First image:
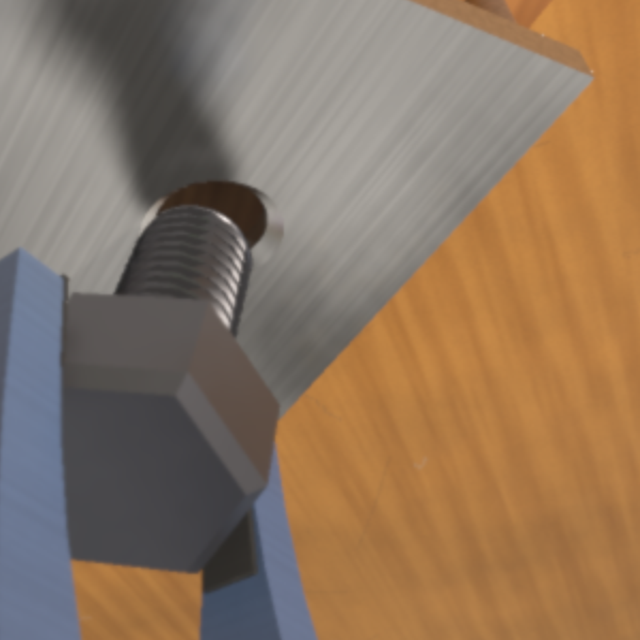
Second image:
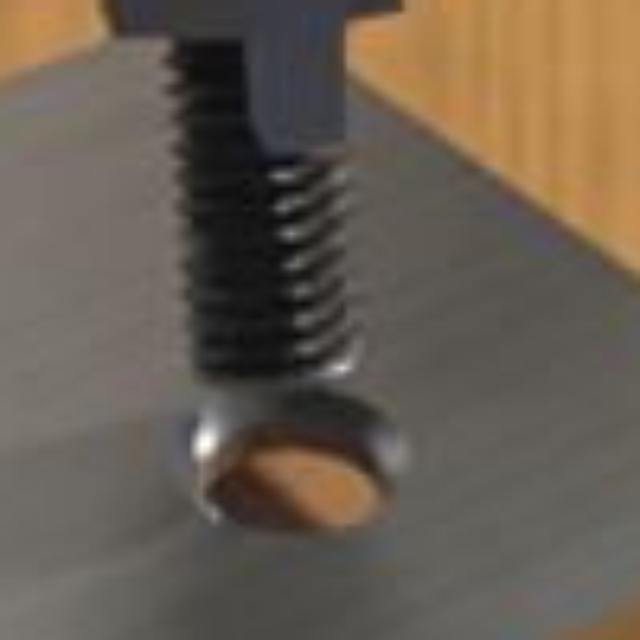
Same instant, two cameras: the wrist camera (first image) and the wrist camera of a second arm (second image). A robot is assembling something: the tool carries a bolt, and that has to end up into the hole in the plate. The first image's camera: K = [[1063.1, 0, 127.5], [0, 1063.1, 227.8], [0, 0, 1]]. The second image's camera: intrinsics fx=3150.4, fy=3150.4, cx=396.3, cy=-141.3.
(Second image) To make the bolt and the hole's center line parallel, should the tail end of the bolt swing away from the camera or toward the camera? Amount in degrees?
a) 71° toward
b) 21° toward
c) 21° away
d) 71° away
b
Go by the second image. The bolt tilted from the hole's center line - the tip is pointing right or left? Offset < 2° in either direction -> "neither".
Right
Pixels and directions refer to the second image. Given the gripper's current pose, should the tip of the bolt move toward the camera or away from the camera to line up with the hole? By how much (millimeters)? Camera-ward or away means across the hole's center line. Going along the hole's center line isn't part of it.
Toward, 3.7 mm
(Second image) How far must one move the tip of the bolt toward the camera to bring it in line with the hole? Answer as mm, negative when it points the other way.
3.7
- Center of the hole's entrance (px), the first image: (211, 234)
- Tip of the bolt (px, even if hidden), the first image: (194, 255)
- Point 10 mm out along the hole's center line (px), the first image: (218, 286)
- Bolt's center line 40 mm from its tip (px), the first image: (130, 443)
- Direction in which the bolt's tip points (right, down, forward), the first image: [0.22, -0.46, 0.86]
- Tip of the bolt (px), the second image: (276, 369)
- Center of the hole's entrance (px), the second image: (291, 457)
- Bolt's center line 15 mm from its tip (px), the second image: (263, 200)
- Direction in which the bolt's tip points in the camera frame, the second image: [0.07, 0.99, 0.13]
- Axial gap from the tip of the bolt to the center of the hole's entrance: 6.6 mm
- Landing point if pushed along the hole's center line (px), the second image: (275, 430)
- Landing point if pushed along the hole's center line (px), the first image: (190, 221)
